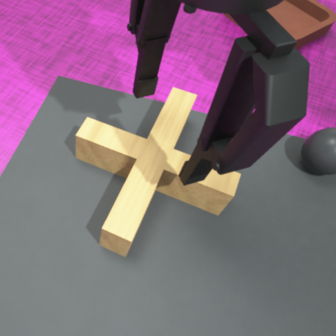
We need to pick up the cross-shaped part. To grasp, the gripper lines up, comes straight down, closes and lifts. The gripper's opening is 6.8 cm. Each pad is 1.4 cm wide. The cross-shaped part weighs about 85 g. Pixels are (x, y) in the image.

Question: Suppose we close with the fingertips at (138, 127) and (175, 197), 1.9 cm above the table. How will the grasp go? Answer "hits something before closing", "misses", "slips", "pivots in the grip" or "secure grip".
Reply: secure grip
